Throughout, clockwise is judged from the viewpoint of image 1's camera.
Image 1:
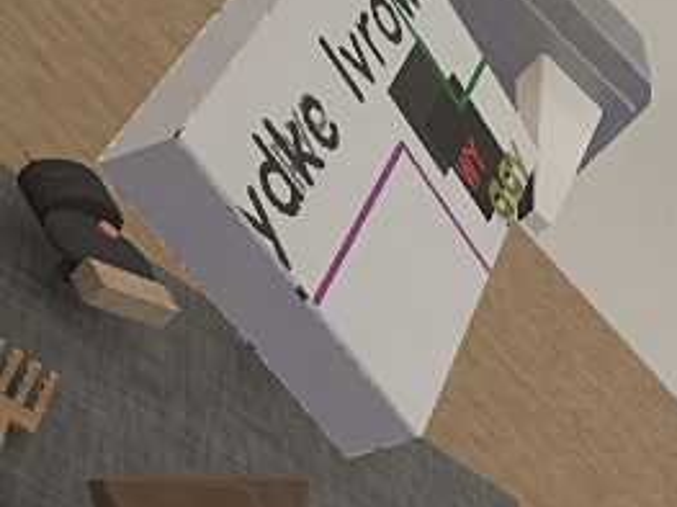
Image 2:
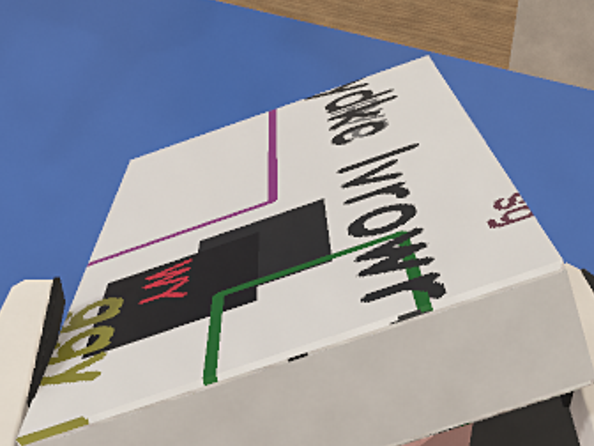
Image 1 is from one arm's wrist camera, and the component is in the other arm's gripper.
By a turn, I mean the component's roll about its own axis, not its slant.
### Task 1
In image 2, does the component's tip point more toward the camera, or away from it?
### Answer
Away
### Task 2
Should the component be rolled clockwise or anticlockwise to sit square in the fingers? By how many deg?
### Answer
18° anticlockwise
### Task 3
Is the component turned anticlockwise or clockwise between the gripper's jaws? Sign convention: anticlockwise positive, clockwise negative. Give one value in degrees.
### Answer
-18
